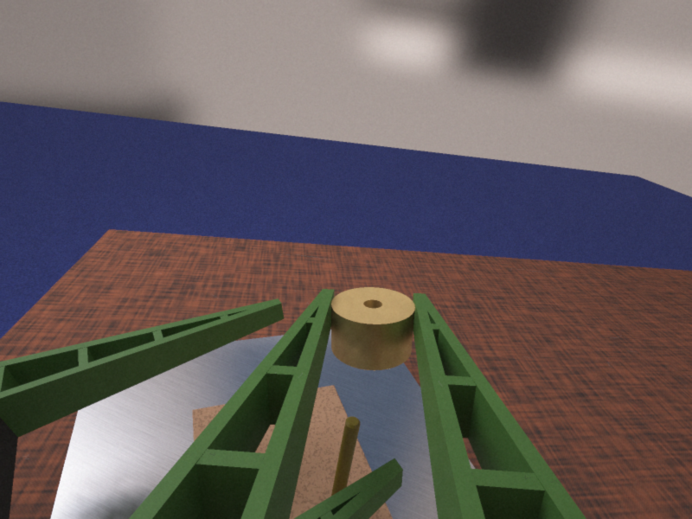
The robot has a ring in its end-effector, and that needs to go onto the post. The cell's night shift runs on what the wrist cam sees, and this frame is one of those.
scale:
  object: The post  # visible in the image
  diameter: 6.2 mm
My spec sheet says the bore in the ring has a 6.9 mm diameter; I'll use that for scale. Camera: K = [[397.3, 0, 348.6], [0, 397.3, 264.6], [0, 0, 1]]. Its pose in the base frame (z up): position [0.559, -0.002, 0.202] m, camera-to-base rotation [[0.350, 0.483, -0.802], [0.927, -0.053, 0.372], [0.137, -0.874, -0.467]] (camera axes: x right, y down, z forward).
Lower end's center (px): (371, 347)
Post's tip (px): (353, 421)
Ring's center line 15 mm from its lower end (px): (372, 311)
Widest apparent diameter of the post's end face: 11 px
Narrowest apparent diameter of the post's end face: 9 px
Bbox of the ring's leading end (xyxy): [331, 327, 411, 370]
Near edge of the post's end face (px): (352, 425)
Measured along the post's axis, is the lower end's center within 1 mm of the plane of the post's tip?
No
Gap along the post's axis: 36.9 mm
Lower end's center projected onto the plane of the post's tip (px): (356, 415)
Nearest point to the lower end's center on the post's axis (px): (367, 351)
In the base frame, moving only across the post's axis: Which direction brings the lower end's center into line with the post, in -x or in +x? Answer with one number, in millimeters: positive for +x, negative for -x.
2.0
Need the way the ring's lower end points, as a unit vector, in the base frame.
[0.17, 0.06, -0.98]
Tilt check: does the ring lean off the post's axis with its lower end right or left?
Right
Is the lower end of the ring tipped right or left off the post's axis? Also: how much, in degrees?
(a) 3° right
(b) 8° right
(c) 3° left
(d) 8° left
b
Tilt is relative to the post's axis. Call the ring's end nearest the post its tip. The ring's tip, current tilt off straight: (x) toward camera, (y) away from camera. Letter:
x
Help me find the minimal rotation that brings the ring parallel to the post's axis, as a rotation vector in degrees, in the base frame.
[-4, 10, 0]
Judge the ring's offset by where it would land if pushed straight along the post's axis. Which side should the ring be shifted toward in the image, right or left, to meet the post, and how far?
Left, 1.0 mm
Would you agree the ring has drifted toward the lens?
No
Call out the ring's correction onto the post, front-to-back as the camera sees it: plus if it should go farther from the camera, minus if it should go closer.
-3.0 mm
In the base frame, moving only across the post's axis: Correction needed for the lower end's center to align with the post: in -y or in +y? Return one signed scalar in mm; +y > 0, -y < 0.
-2.4
